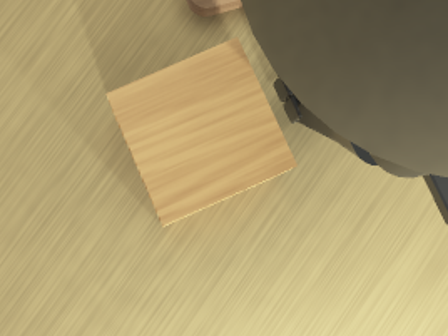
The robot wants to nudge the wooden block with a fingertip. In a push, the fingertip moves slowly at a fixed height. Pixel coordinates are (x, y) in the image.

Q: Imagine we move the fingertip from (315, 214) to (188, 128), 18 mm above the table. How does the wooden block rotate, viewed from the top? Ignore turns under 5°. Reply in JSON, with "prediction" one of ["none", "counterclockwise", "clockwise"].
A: {"prediction": "counterclockwise"}
